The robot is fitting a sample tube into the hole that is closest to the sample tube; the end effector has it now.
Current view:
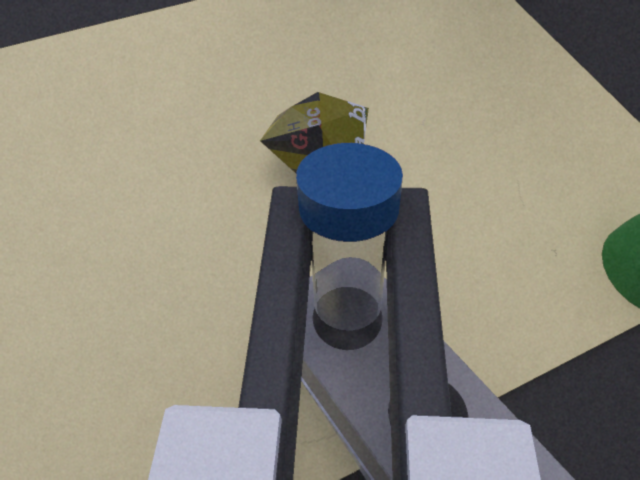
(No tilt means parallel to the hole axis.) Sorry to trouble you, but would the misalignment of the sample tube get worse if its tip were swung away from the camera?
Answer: No

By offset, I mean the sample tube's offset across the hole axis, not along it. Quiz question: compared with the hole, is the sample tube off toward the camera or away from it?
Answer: Away from it
